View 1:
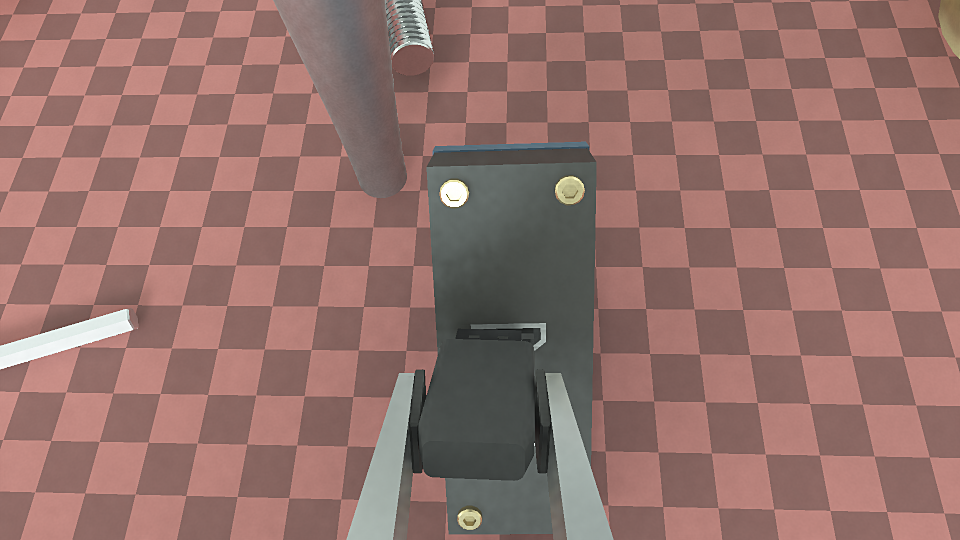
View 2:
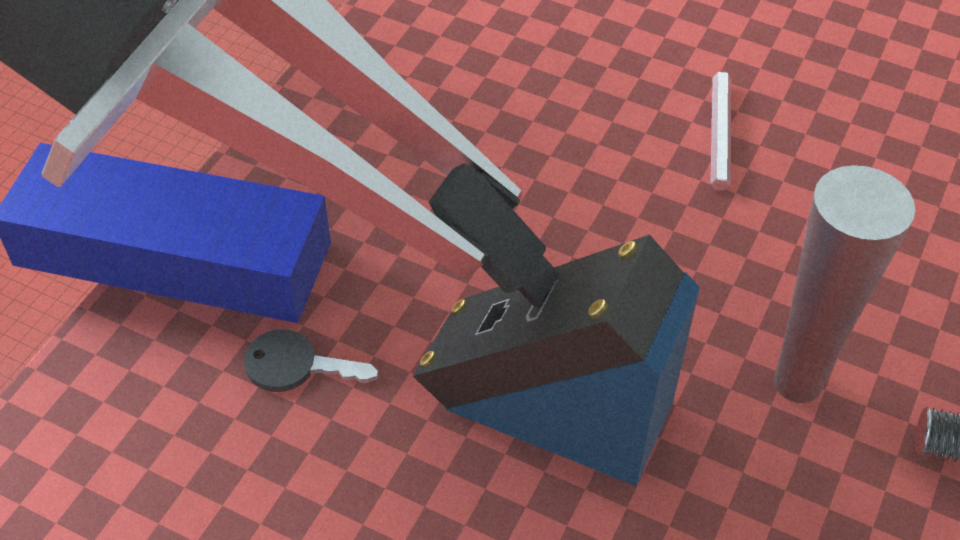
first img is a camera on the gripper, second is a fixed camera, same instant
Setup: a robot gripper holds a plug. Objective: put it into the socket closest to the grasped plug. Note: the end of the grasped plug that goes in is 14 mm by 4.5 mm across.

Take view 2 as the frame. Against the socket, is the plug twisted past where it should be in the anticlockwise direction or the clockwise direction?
clockwise
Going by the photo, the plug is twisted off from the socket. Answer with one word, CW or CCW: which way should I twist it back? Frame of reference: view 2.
CCW
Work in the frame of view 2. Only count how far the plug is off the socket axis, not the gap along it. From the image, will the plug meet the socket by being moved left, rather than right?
Yes
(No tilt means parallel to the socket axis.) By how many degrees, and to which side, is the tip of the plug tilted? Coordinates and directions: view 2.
2° to the left
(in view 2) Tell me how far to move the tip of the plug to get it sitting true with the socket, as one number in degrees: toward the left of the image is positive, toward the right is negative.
-2°
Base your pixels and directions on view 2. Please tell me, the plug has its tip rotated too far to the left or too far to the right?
Too far to the left.
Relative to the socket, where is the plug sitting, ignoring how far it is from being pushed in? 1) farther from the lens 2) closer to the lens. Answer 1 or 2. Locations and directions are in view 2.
1
